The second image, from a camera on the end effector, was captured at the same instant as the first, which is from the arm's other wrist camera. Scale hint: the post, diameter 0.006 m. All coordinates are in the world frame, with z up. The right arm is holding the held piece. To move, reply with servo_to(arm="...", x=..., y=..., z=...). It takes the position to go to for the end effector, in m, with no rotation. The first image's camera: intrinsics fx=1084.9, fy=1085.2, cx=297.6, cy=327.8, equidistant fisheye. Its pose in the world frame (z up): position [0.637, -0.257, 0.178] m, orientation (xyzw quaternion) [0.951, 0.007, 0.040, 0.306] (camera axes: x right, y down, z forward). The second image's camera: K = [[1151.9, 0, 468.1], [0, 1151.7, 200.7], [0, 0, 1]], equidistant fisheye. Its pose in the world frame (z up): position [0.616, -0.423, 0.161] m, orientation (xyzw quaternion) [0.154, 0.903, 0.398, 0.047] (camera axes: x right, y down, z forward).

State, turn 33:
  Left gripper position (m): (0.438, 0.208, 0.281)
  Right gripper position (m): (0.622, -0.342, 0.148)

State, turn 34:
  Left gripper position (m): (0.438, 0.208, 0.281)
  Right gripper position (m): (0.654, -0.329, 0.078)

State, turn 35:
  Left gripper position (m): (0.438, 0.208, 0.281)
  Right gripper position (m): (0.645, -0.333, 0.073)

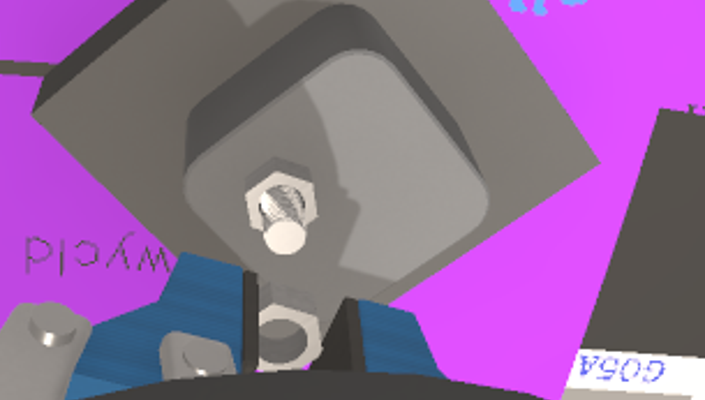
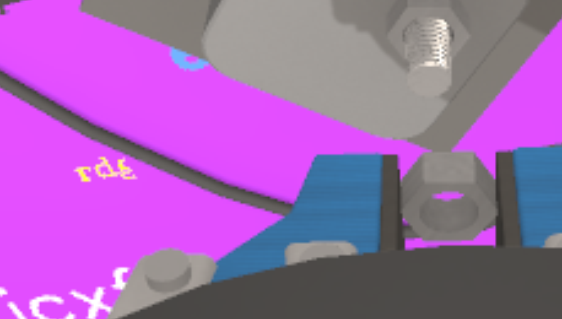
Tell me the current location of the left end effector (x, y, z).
(0.438, 0.208, 0.281)
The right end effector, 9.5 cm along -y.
servo_to(arm="right", x=0.645, y=-0.428, z=0.073)
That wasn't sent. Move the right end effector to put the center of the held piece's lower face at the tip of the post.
servo_to(arm="right", x=0.647, y=-0.333, z=0.055)
